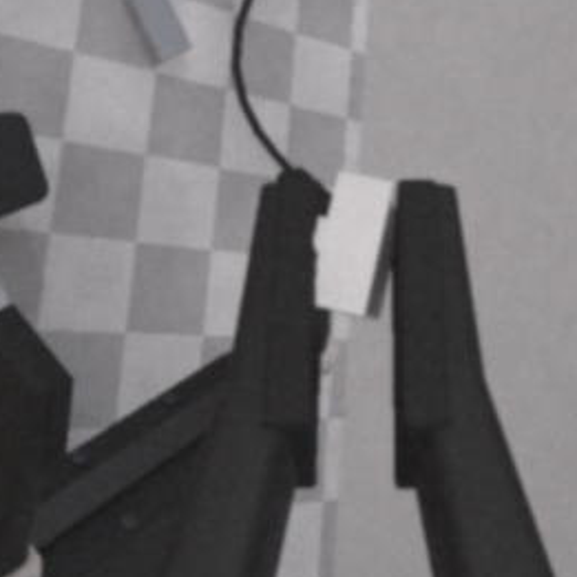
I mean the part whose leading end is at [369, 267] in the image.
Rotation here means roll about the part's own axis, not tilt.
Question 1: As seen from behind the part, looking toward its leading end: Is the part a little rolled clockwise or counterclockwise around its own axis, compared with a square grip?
clockwise
